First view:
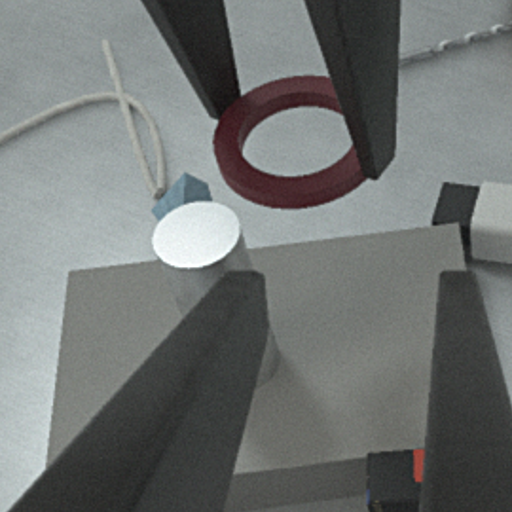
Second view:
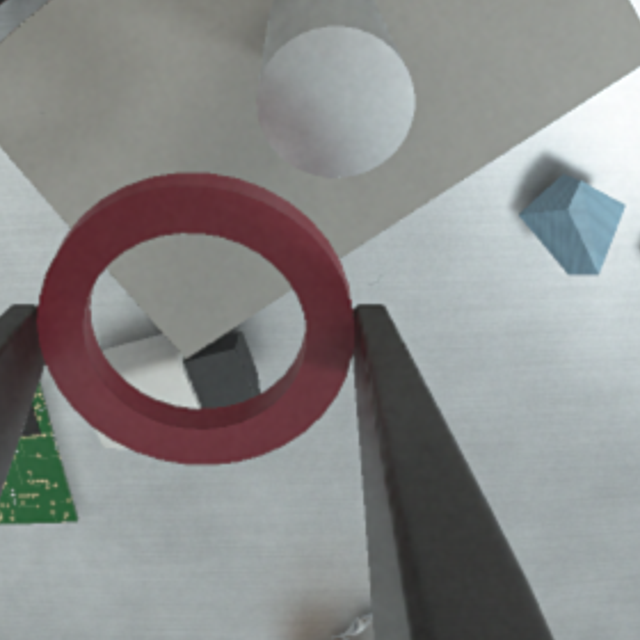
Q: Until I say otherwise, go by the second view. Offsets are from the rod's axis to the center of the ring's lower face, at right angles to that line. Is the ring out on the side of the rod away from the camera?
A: Yes
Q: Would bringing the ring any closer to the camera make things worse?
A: No
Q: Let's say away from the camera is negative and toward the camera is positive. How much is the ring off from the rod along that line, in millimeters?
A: -25.9 mm
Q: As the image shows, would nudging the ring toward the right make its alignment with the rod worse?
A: No
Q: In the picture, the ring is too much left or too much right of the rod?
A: Too much left
